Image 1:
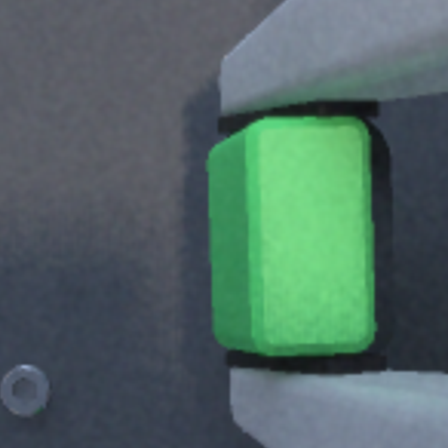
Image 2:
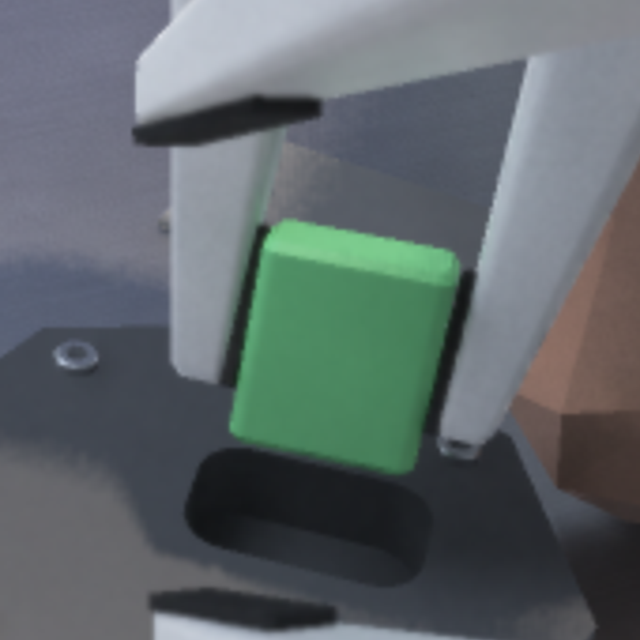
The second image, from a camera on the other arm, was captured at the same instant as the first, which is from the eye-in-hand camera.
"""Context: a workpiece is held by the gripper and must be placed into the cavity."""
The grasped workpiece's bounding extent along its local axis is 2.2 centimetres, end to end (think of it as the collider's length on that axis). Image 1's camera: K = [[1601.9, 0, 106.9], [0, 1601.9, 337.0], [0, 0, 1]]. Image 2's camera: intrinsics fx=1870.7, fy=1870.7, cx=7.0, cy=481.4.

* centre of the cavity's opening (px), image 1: (305, 243)
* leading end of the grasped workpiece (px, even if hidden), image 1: (262, 244)
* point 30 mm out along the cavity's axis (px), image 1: (275, 244)
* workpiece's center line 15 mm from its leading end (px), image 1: (296, 238)
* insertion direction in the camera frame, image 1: [0.20, -0.06, 0.98]
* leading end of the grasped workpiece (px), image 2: (322, 443)
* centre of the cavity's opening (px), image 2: (308, 514)
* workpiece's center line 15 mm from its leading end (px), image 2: (351, 307)
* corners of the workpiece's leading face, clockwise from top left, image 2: (247, 412), (408, 447), (402, 476), (235, 440)
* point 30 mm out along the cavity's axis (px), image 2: (358, 291)
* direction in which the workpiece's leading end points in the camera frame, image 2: [-0.12, 0.90, 0.42]
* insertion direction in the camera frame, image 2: [-0.06, 0.75, 0.66]
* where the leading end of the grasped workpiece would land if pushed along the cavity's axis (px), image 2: (303, 531)
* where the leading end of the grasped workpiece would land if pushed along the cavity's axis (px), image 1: (275, 244)
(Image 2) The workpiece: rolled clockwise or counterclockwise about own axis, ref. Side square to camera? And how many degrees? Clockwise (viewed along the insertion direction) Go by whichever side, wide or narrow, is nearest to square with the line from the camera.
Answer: 2° clockwise
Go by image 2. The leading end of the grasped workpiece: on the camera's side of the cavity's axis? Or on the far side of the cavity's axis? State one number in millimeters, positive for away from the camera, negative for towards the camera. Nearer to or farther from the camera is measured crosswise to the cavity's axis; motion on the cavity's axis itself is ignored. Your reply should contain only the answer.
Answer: -2.9
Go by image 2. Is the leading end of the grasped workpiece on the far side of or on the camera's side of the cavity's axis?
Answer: camera's side
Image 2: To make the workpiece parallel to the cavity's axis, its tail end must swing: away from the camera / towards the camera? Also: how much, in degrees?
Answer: 17° towards
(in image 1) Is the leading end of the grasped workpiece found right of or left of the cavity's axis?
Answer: left
